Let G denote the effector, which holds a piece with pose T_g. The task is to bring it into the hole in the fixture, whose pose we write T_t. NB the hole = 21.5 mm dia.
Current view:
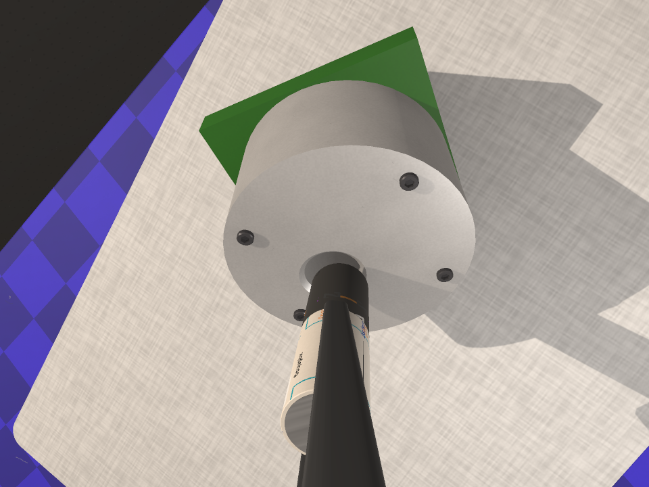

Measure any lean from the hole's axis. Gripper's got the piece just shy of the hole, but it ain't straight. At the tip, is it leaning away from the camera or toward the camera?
Away
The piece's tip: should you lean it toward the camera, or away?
toward
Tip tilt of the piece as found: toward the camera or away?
As found, the tip is tilted 20° away from the camera.
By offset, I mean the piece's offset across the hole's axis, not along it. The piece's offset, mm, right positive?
3 mm
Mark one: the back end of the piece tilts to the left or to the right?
left
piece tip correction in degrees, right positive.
-3
